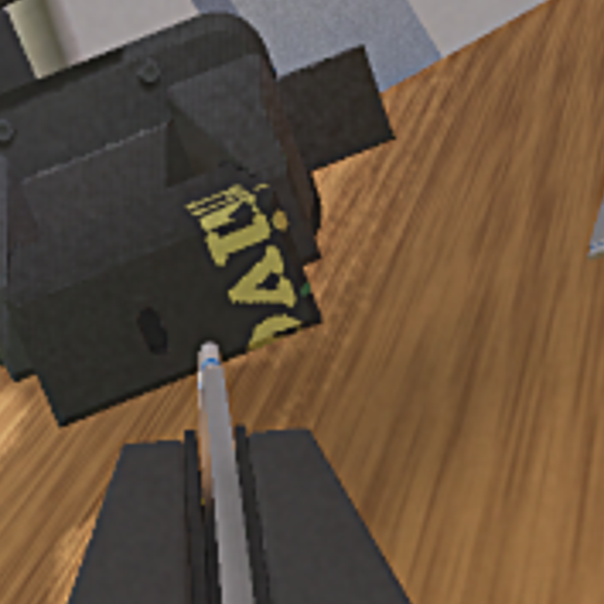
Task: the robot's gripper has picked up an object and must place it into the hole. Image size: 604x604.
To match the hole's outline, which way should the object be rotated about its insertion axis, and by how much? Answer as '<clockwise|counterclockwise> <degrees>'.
counterclockwise 24

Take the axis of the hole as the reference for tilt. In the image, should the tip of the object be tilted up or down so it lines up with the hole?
down

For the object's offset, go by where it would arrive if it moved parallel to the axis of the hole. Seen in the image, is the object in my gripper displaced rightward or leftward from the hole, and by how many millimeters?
Rightward, 3.3 mm

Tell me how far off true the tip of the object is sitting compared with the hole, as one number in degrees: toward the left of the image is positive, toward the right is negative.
-4°

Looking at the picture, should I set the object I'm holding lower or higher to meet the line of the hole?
lower

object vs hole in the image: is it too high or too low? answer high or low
high

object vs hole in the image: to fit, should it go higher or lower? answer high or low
low

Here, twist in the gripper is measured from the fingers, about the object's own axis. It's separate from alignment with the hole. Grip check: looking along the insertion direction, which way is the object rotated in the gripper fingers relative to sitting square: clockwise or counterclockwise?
Clockwise

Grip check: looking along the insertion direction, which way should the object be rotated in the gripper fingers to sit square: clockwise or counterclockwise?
Counterclockwise

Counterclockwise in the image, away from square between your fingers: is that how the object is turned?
No
